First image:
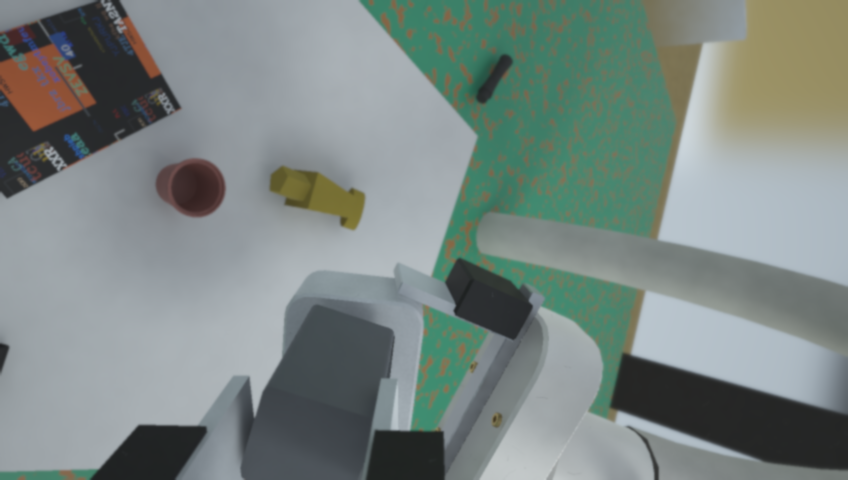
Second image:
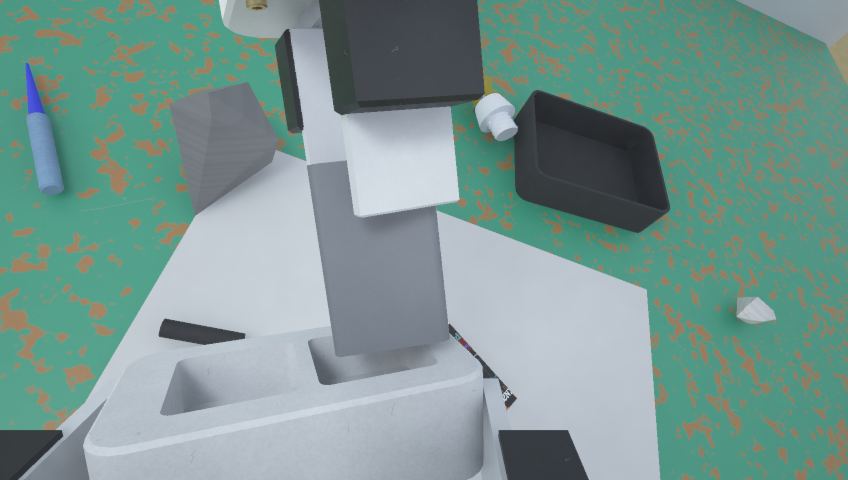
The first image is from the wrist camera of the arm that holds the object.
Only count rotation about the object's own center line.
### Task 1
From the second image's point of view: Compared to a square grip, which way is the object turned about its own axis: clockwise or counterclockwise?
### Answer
clockwise

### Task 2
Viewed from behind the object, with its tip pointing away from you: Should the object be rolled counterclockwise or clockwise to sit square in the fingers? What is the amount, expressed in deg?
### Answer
counterclockwise, 19°

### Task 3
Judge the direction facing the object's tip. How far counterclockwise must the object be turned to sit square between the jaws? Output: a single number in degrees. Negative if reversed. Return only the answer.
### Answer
-19

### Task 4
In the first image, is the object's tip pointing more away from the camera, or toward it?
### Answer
away
